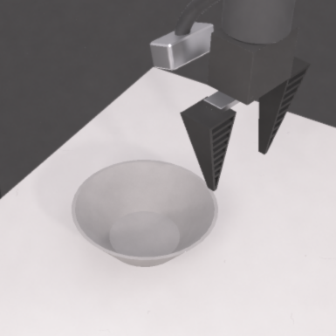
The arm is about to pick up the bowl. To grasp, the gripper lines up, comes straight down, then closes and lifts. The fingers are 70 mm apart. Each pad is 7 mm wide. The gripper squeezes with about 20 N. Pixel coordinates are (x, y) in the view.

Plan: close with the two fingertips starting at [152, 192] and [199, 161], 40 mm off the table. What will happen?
It swings in the fingers, since they grip too far from its center of mass.
